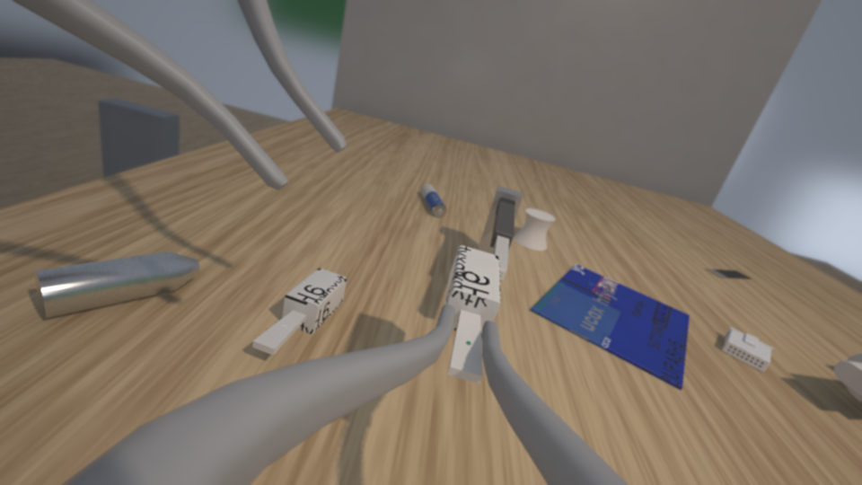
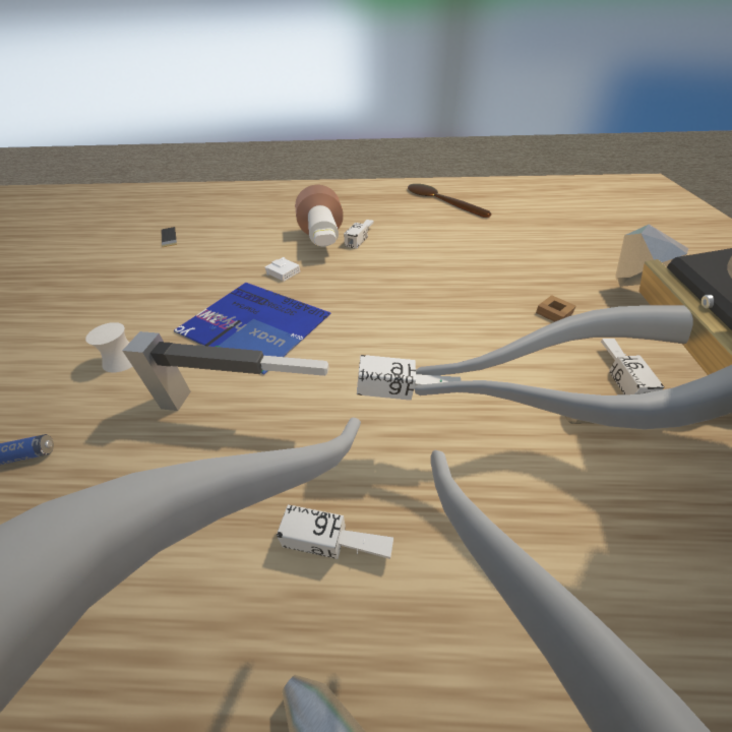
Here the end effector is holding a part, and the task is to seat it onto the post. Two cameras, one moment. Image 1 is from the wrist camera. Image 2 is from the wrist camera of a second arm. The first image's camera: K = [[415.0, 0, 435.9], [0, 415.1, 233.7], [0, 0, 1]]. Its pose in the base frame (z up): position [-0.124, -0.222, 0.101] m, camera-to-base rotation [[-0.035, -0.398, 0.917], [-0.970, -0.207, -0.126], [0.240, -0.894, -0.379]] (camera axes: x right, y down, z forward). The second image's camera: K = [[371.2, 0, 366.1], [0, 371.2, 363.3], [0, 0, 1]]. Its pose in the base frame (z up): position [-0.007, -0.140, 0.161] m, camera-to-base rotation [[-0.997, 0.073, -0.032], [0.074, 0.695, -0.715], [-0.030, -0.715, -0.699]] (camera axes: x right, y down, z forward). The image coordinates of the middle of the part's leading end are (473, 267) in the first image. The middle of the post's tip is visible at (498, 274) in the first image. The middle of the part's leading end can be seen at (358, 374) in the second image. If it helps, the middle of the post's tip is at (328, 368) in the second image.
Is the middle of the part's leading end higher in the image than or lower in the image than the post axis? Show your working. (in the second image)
Leading end at (358, 374), post at (328, 368)
Gap along the axis ≈ 16.5 mm
Pushed straight on, it lands at (321, 371)
Its miss has a component of 3.4 px down in the image
Scale that way ≈ 2.19 px/mm
Offset = 3.4 / 2.19 = 1.6 mm
=> lower
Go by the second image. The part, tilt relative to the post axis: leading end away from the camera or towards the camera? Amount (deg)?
8° towards
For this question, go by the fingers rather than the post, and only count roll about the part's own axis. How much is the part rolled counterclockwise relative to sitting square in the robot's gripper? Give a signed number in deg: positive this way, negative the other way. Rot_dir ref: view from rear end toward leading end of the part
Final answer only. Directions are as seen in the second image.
+2
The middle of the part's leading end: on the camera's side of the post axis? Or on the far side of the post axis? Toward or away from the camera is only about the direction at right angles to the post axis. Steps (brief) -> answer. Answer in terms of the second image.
The second image: leading end at (358, 374), post at (328, 368)
The first image: leading end at (473, 267), post at (498, 274)
Let g be the gap along the axis, d the offset away from the second image's camera, and s the offset downward in the second image
s ≈ 1.5 mm
In the second image it looks 13.3 mm out along the axis: 0.97 g + 0.23 d = 13.3
In the first image it looks -1.4 mm out along the axis: 0.43 g + 0.76 d + 0.48 s = -1.4
Solving: g = 16.6 mm, d = -12.2 mm
=> camera's side
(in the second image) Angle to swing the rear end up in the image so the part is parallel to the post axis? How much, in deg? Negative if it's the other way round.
+1
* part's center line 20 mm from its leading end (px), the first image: (470, 306)
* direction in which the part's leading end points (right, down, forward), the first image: [0.12, -0.46, 0.88]
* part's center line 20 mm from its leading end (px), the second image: (404, 379)
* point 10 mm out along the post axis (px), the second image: (348, 370)
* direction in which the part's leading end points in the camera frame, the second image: [-0.99, -0.10, -0.01]
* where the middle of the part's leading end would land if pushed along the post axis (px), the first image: (478, 247)
